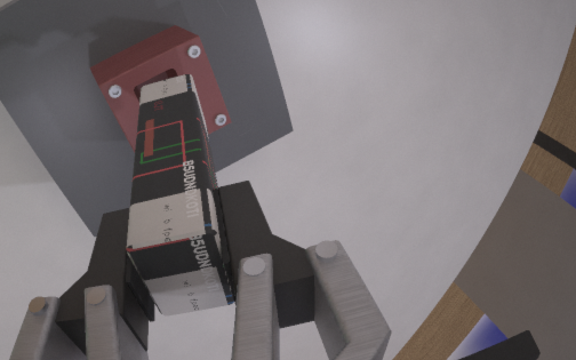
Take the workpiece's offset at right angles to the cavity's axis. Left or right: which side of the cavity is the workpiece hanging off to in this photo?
left

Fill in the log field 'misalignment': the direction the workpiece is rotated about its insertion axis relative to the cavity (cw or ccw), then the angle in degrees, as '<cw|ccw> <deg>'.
cw 6

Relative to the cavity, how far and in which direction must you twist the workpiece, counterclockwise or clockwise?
Twist it 6° counterclockwise.

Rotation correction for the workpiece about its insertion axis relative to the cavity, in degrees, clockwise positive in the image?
-6

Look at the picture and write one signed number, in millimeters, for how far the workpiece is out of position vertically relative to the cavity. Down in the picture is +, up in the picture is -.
-7 mm

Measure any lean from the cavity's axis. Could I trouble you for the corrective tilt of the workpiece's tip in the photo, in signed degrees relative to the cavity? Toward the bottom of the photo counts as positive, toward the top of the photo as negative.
+8°

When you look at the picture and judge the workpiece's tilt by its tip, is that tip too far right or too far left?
The tip is too far right.

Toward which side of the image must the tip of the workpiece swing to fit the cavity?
Left

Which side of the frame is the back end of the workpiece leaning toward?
Left
